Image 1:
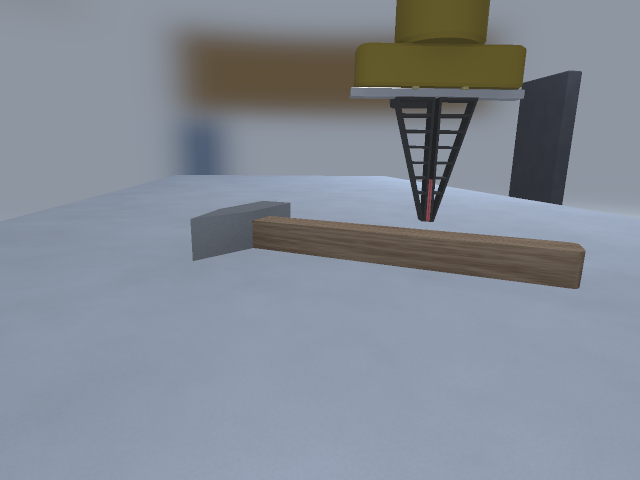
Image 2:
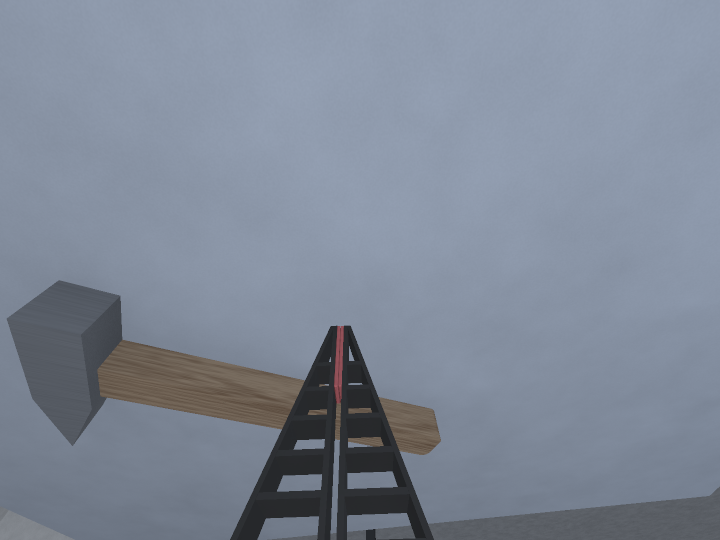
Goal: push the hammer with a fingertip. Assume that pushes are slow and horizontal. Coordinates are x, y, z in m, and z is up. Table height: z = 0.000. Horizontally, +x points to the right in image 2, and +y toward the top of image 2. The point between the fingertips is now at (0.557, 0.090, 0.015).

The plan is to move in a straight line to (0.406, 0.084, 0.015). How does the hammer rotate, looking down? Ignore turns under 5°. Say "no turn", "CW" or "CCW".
CCW
